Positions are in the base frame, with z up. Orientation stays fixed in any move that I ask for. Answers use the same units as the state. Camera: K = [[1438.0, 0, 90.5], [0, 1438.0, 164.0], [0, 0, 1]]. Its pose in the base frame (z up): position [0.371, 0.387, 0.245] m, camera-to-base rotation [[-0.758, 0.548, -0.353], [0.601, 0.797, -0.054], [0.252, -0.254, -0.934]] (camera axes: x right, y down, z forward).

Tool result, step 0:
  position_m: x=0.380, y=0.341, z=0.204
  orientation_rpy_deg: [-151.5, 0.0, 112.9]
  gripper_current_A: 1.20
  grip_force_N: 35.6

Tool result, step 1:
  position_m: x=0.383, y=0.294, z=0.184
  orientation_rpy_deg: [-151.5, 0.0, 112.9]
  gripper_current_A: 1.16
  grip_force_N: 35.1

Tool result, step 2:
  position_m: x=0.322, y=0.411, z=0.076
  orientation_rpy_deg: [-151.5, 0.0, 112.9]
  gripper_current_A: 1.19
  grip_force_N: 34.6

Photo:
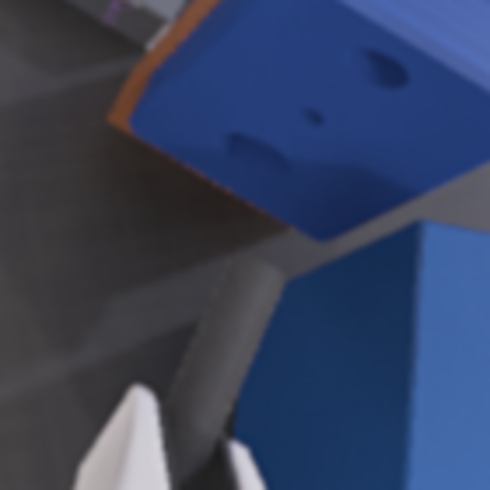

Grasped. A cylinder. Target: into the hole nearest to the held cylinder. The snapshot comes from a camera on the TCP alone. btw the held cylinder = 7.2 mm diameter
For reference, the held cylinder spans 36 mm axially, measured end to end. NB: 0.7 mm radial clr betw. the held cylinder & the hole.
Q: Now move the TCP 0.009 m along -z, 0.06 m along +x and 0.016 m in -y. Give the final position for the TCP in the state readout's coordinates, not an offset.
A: x=0.382, y=0.395, z=0.067
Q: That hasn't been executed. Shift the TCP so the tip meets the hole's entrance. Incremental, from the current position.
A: x=-0.028, y=-0.011, z=0.003
